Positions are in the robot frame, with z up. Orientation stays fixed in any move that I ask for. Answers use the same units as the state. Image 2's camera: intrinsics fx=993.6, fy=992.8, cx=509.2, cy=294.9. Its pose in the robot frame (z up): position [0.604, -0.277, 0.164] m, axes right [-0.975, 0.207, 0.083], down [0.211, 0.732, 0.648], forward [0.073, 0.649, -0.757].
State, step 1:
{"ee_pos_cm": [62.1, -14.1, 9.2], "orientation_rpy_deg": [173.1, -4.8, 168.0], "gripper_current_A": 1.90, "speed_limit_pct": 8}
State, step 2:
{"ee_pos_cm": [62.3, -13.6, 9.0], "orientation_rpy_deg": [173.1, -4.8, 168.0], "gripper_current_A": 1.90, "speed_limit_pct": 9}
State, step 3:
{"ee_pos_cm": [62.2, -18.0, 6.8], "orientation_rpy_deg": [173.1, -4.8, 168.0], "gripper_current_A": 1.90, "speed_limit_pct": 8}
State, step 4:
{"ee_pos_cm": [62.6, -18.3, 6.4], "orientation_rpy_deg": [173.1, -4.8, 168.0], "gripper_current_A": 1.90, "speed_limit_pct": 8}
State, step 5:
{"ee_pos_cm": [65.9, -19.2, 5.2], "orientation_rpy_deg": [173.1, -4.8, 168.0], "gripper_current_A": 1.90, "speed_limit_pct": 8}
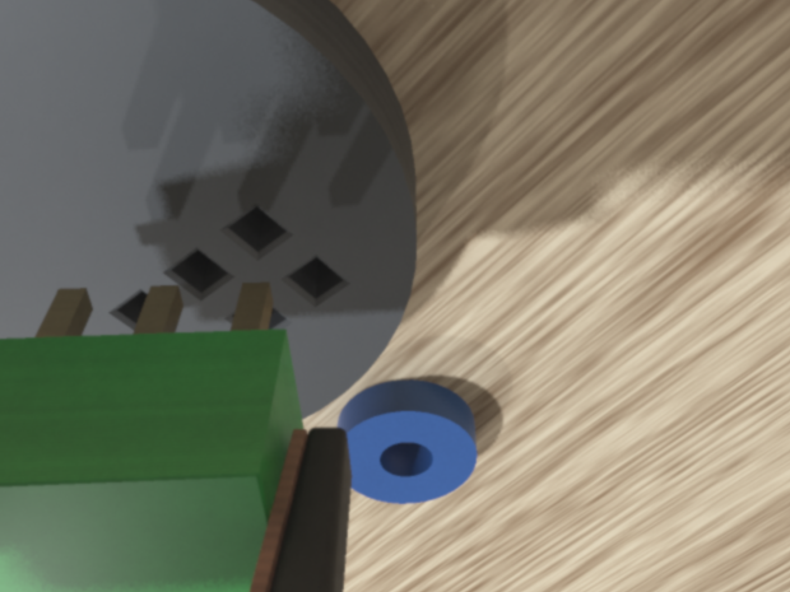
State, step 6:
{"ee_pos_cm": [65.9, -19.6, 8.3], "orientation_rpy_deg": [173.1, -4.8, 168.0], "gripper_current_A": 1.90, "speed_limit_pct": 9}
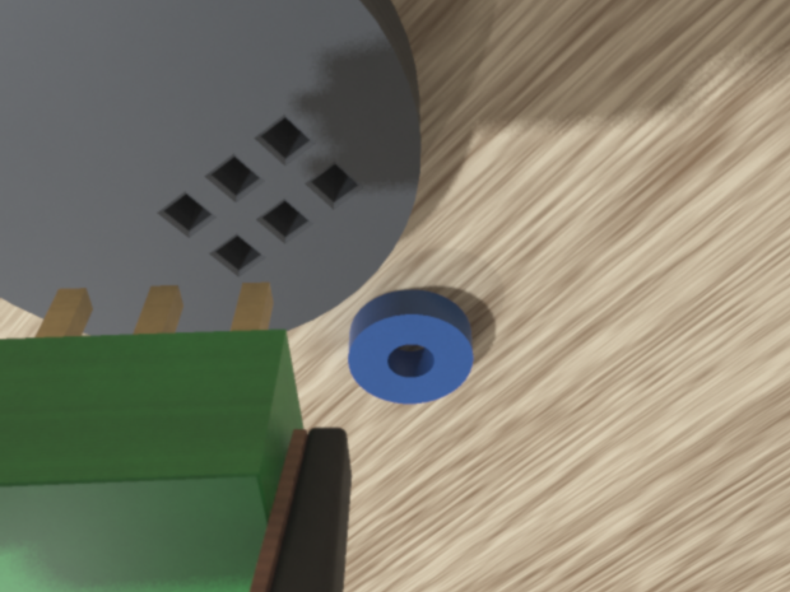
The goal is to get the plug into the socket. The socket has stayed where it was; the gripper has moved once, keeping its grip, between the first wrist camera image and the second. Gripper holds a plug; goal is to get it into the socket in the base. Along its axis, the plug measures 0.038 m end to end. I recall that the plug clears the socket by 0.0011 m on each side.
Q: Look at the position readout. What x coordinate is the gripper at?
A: 65.9
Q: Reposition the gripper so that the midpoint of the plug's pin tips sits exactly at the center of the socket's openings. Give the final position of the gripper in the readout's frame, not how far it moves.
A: [65.5, -18.6, 4.0]
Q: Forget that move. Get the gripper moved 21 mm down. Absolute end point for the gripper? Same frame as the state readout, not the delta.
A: [65.9, -19.6, 6.2]
